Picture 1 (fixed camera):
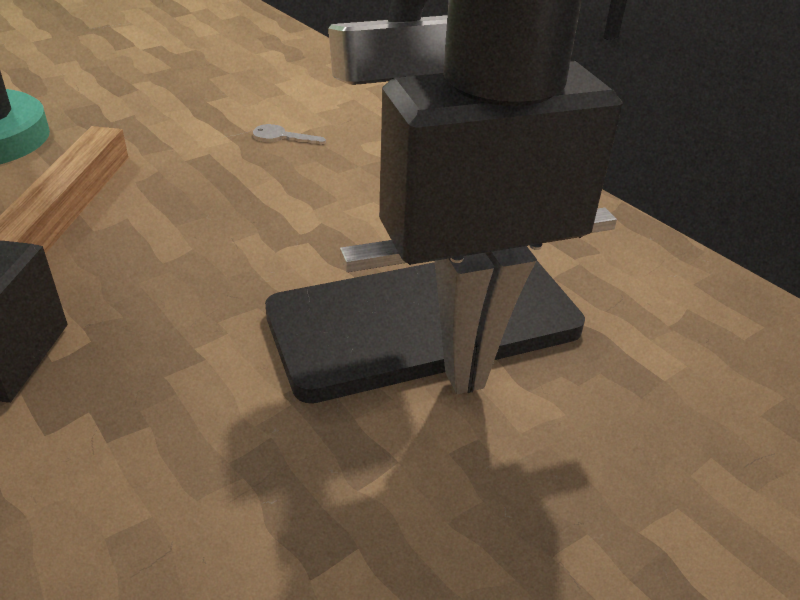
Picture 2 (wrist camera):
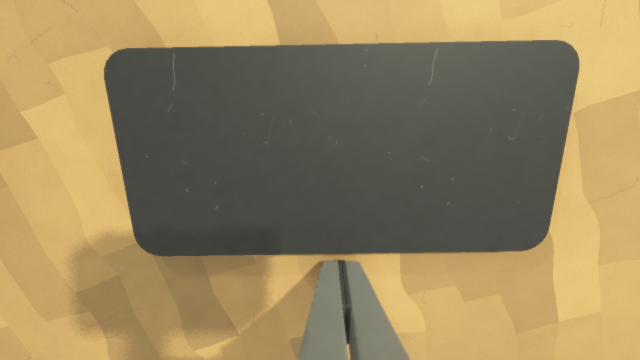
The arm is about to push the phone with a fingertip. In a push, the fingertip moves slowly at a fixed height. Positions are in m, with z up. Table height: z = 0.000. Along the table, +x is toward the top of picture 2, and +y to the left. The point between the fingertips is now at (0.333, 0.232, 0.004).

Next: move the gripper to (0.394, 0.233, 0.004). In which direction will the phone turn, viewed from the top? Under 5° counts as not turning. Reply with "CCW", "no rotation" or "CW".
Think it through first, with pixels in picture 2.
The push goes from (340, 275) to (340, 126).
In picture 2, it goes mostly up.
The center of mass is at (339, 155).
The push's line passes through the center of mass.
Pushing up, through the center of mass, slides it with almost no turn.
Answer: no rotation

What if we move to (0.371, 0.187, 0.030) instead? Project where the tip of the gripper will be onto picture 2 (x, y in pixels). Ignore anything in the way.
(496, 215)
